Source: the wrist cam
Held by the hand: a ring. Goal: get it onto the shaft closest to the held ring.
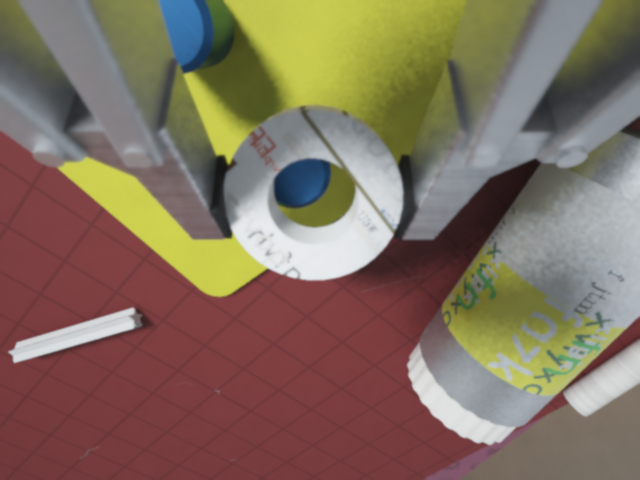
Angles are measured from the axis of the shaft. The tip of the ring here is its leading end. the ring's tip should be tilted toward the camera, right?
yes
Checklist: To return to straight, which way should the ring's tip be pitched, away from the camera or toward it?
The tip should be pitched 3.3° toward the camera.
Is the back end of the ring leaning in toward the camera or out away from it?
toward
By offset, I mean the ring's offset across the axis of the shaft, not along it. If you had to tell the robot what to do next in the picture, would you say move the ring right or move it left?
I'd say move it left.
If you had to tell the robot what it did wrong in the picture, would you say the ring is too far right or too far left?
I'd say it's too far right.
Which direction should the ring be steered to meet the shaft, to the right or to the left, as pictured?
It should be steered to the left.
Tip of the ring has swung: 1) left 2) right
2
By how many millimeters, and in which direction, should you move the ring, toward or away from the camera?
1.5 mm toward the camera
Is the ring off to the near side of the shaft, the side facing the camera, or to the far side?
far
